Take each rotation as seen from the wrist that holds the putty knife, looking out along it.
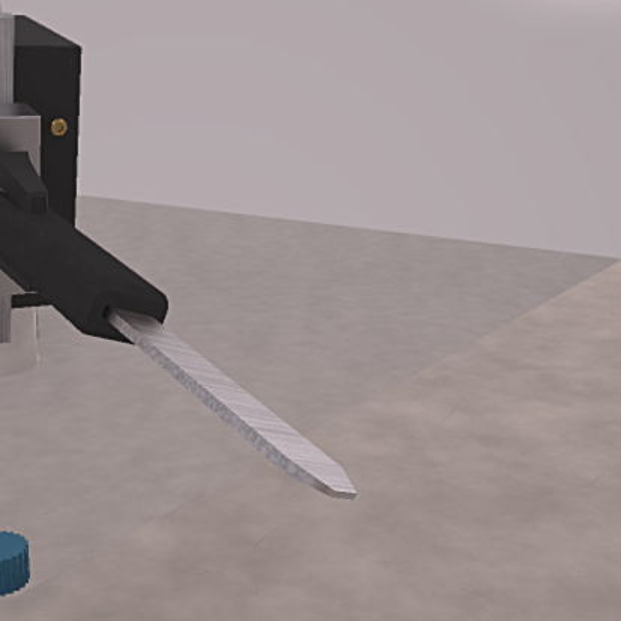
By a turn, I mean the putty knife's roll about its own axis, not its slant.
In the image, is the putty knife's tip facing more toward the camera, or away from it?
toward
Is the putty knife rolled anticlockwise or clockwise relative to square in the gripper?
anticlockwise
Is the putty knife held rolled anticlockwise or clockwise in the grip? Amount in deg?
anticlockwise, 20°
